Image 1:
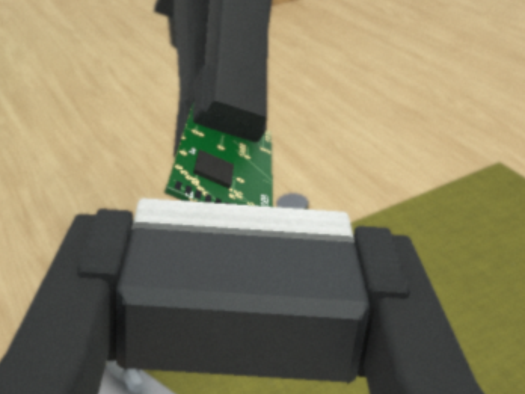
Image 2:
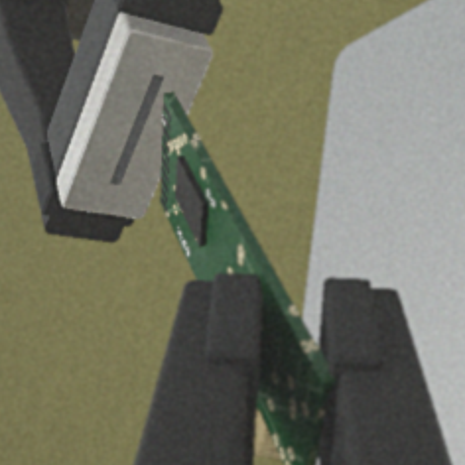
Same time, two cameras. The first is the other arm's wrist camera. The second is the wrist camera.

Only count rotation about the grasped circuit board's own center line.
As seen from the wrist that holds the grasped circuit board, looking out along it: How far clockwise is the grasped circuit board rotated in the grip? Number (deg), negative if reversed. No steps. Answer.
3

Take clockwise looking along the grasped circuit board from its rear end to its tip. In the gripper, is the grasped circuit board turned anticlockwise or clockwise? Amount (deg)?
3 degrees clockwise

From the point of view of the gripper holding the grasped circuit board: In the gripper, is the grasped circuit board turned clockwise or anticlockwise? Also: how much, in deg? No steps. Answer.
3 degrees clockwise
